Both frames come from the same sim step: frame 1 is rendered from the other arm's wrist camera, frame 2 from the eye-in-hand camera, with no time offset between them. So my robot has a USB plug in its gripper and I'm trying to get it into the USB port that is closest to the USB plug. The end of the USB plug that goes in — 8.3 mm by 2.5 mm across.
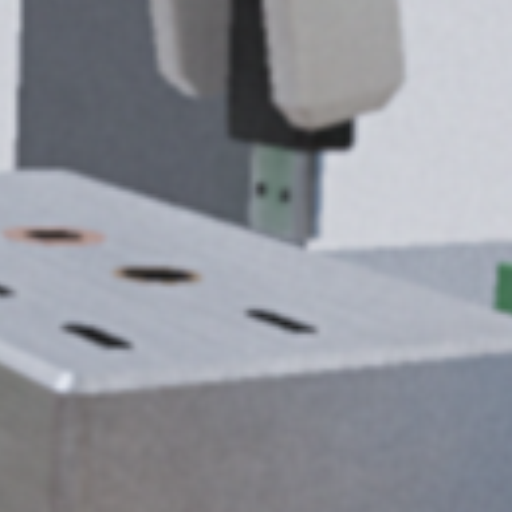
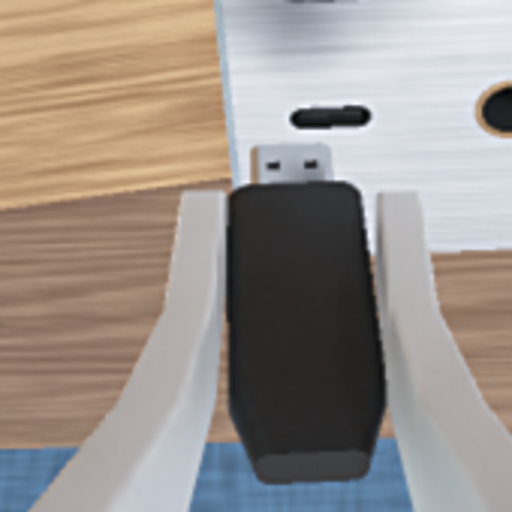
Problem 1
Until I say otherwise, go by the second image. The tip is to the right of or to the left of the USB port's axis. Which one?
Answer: Left
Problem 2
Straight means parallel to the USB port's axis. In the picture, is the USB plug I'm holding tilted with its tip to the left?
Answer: Yes
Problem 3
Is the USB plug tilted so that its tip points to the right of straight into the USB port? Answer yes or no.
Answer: no
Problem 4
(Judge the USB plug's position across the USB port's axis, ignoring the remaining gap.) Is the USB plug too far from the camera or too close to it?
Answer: Too close to the camera, by 3.1 mm.
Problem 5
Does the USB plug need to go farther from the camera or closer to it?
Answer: Farther from the camera, by 3.1 mm.
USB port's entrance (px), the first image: (280, 322)
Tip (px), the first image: (284, 234)
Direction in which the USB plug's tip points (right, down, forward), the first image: [-0.03, 0.98, 0.21]
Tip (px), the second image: (290, 150)
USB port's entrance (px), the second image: (330, 117)
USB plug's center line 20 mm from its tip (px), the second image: (301, 311)
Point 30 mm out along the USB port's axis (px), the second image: (341, 351)
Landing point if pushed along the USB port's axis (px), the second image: (290, 96)
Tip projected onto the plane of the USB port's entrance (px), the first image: (277, 336)
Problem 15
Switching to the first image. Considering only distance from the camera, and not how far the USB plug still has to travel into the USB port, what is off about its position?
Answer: It is too close to the camera
